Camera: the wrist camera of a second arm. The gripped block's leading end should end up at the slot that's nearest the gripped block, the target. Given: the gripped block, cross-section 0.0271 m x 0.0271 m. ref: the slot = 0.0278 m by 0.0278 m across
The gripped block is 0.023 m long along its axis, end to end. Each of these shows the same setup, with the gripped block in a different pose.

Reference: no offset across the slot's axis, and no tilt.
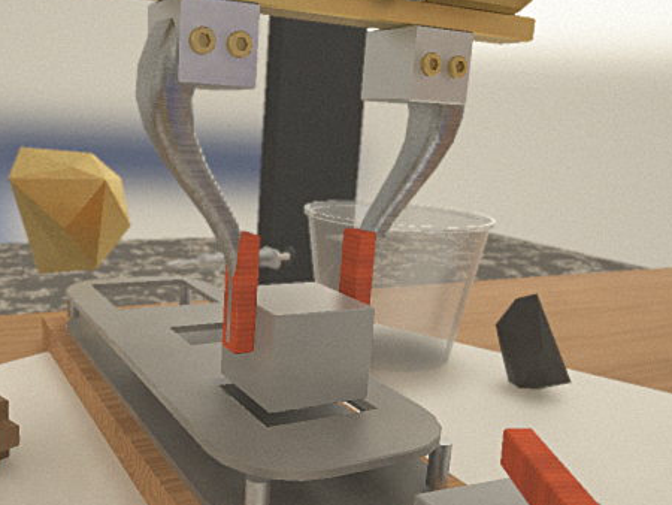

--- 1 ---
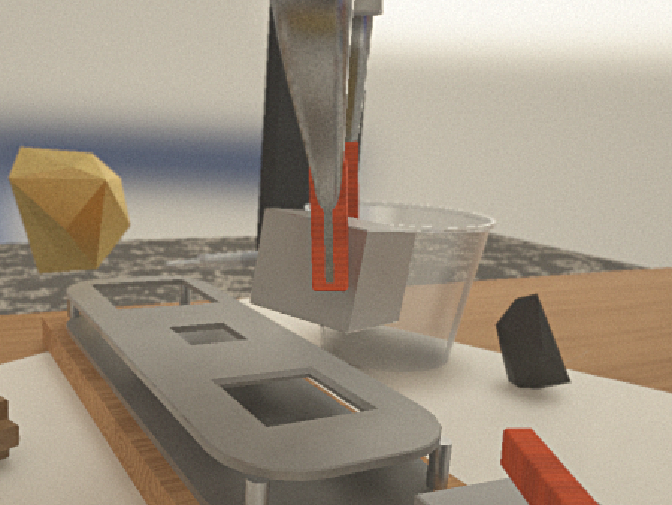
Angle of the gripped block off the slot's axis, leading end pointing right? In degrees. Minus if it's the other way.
-6
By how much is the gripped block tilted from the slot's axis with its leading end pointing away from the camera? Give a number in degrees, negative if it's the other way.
-4
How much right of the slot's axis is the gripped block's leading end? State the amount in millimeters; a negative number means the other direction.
7.1
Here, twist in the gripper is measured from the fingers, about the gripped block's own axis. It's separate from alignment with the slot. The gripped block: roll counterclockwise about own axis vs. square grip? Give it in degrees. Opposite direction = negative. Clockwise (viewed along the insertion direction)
-25
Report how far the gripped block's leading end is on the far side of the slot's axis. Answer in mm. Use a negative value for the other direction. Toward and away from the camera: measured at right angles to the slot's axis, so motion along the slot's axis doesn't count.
-0.6
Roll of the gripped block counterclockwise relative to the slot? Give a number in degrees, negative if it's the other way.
27
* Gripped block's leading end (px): (325, 313)
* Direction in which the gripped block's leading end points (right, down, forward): [-0.16, 0.97, 0.17]

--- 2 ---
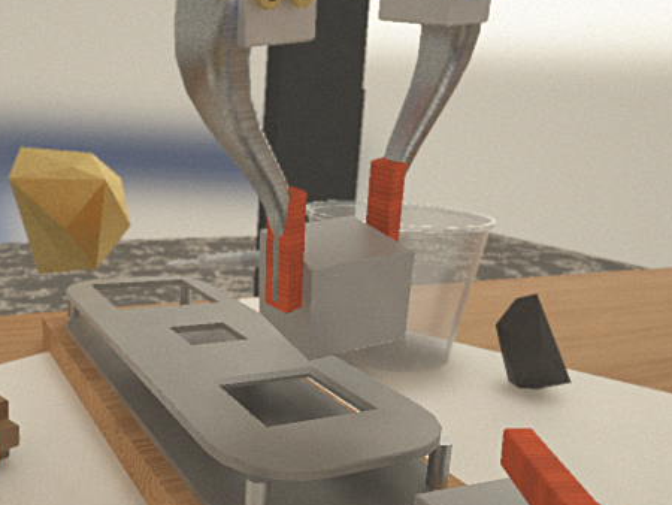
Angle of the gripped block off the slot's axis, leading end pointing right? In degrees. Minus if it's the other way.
1
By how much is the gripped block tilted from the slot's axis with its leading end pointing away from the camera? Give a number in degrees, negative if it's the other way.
12
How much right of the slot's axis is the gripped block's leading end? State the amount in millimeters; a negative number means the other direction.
8.4
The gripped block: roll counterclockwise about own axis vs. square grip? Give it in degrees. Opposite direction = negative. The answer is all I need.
-18
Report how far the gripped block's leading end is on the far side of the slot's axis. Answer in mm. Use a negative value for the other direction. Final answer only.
5.1
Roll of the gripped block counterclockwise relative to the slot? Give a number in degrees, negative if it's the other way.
-2
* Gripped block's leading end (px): (329, 325)
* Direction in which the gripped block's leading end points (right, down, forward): [-0.01, 0.91, 0.42]

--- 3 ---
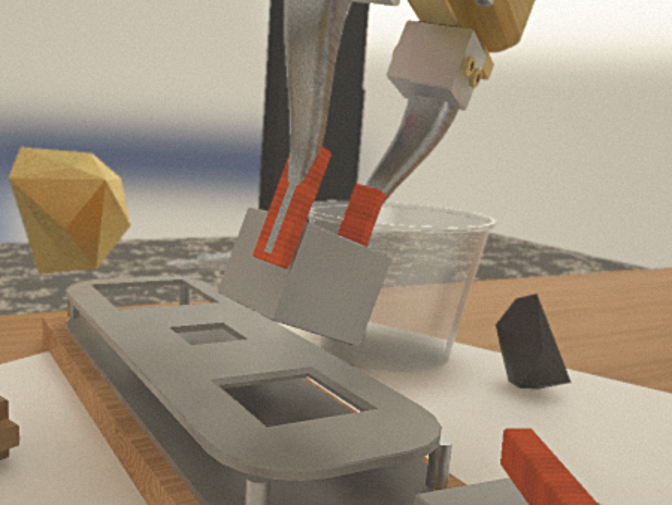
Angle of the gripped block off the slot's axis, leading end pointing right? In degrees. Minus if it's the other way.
-17
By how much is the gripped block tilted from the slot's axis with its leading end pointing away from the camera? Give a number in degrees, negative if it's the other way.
-12
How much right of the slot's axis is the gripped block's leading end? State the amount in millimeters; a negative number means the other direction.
-2.4
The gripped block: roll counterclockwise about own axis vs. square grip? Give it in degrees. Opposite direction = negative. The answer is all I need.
-27
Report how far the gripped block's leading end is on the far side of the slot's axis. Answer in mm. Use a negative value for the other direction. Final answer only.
0.9
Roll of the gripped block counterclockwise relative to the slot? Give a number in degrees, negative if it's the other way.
3
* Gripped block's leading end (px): (286, 319)
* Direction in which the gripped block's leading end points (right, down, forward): [-0.35, 0.94, 0.04]

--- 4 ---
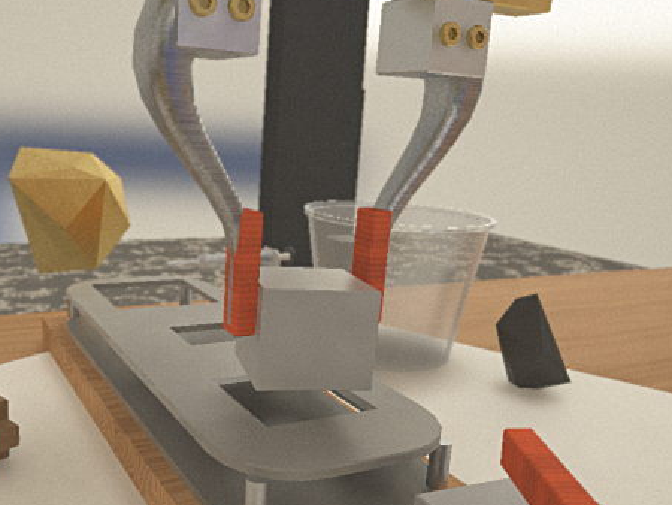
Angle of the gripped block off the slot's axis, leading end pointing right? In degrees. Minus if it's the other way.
-1
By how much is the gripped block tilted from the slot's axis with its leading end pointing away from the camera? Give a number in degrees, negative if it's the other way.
-2
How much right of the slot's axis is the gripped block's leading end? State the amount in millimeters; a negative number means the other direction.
1.6
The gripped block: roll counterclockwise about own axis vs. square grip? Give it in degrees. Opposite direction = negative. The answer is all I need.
-16
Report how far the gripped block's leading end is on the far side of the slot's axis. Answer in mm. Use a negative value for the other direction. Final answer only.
-5.8
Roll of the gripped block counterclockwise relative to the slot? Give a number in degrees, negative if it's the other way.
-16
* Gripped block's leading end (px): (298, 371)
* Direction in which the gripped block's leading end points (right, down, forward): [-0.07, 0.98, 0.19]

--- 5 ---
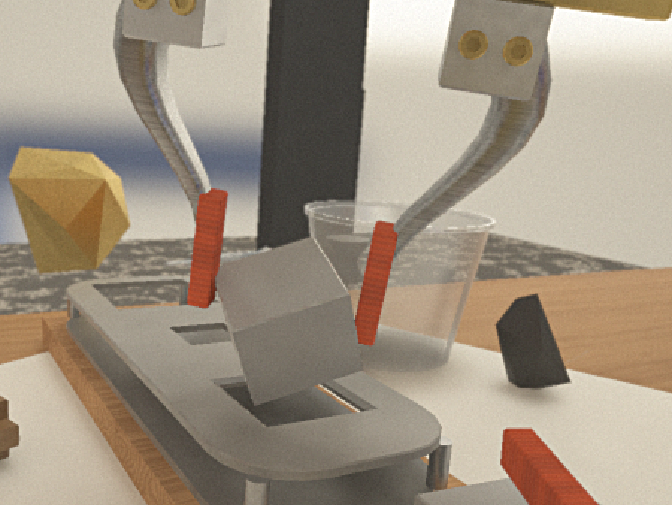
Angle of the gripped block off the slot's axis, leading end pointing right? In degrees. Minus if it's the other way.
13
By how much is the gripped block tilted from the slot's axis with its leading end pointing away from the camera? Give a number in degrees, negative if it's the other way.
24
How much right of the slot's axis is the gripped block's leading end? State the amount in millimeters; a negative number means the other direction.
0.0
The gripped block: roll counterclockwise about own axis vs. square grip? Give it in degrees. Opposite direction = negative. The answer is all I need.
29
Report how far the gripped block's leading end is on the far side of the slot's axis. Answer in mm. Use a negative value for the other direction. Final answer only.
0.0
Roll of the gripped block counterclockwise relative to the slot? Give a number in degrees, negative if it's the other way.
-15
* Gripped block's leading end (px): (293, 354)
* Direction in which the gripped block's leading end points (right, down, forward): [0.22, 0.80, 0.56]

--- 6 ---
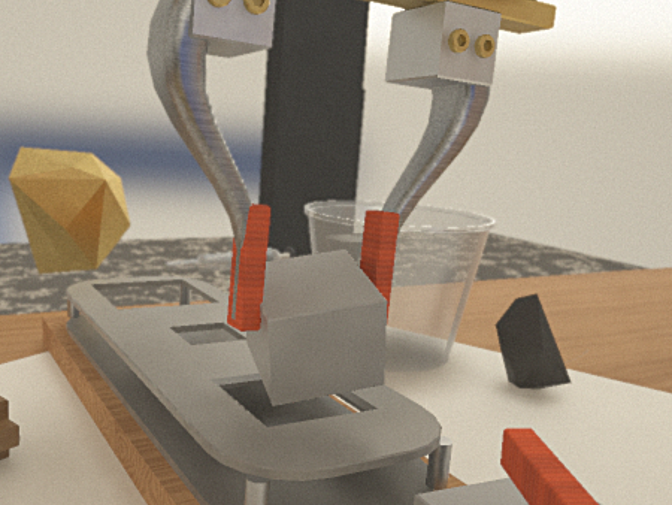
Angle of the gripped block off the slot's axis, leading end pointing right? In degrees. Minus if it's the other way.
5
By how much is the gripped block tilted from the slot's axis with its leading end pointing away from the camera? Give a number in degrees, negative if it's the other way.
16
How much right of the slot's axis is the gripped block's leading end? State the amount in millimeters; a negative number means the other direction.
4.7
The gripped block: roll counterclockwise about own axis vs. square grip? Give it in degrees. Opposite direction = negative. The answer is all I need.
-12
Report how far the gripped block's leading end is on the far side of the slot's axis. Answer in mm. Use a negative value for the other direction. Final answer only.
-1.9
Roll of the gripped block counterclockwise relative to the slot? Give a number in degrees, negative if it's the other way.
-14
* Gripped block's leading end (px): (311, 363)
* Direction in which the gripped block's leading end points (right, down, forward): [0.06, 0.88, 0.48]

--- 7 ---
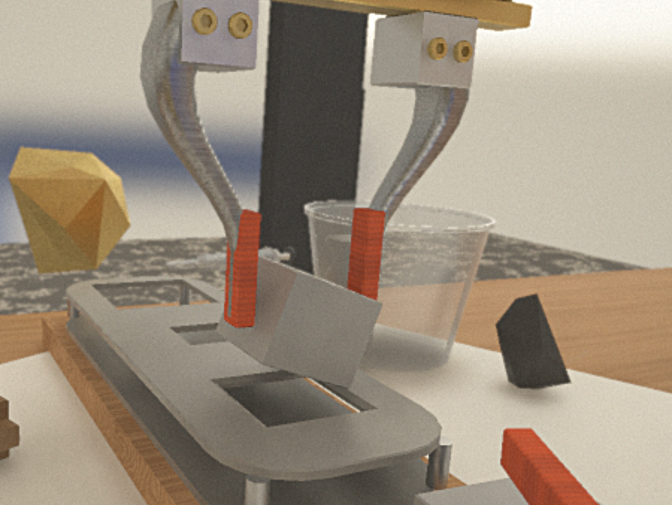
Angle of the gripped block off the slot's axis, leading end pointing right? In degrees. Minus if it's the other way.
-17
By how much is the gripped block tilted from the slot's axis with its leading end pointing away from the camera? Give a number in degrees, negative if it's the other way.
-11
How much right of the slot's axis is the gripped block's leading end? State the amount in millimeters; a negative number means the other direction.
-3.3
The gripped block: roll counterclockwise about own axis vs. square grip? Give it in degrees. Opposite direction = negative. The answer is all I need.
0
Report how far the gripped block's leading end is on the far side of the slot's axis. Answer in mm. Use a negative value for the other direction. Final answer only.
4.8
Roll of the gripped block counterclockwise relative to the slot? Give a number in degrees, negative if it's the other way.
0
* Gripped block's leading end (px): (280, 360)
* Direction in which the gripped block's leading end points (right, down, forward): [-0.36, 0.93, 0.05]
